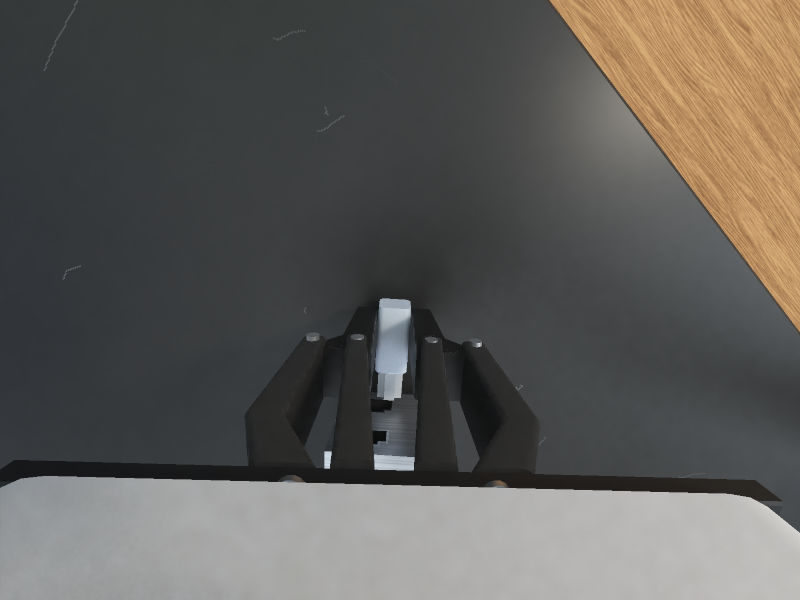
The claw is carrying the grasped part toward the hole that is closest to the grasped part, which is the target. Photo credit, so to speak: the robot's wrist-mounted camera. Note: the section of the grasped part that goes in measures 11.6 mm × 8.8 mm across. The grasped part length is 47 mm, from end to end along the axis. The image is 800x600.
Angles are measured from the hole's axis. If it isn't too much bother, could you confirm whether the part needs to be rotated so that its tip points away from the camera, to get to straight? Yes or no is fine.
No
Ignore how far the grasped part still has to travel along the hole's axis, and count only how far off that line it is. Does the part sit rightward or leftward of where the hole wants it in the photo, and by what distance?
Rightward, 5.4 mm
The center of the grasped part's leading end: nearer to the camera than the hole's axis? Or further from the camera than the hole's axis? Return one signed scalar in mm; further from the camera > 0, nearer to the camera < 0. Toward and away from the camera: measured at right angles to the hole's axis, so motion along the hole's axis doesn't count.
1.7
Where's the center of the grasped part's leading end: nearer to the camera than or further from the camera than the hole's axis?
further
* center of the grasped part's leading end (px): (389, 394)
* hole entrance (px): (377, 404)
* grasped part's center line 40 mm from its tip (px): (394, 318)
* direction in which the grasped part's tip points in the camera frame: [-0.07, 0.95, 0.32]
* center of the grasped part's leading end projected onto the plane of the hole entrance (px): (388, 403)
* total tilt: 3°
